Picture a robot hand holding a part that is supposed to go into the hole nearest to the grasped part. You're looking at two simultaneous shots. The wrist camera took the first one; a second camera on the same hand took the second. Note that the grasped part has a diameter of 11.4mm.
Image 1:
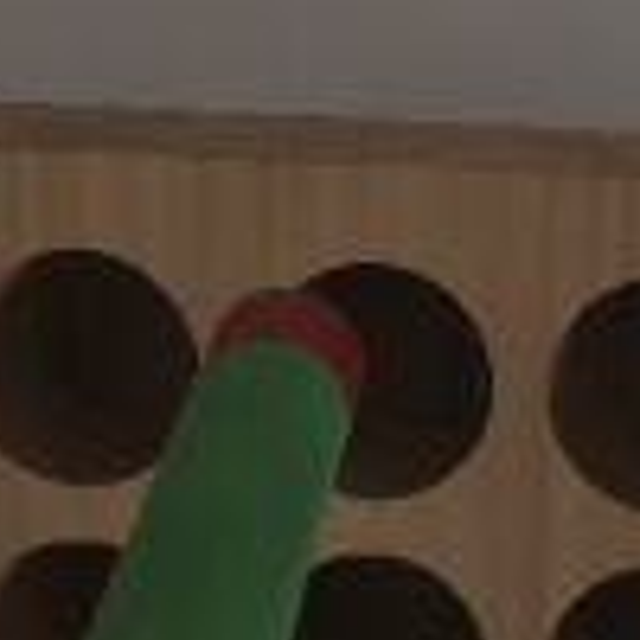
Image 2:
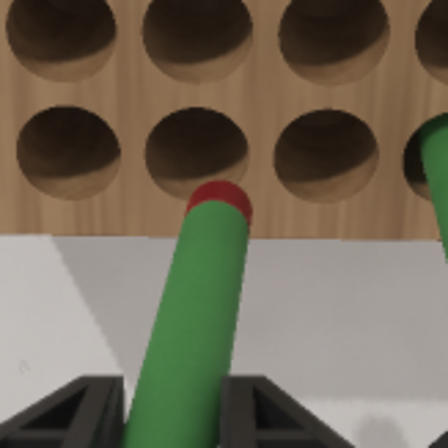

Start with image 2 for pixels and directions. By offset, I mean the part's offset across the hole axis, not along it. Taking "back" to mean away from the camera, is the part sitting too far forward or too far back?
too far back

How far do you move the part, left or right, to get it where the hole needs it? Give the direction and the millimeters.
4 mm left

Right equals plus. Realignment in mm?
-4 mm

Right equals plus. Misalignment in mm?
4 mm

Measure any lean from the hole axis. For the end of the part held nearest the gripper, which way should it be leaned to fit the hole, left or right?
right

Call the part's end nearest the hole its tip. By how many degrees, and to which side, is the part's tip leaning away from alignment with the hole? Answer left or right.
4 degrees, right

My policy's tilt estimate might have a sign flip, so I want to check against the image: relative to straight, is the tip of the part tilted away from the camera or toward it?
The tip is tilted away from the camera.

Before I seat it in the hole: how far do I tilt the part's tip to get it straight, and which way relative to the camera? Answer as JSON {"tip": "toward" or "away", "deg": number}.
{"tip": "toward", "deg": 11}

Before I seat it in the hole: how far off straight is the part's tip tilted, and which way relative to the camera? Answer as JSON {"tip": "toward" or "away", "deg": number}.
{"tip": "away", "deg": 11}
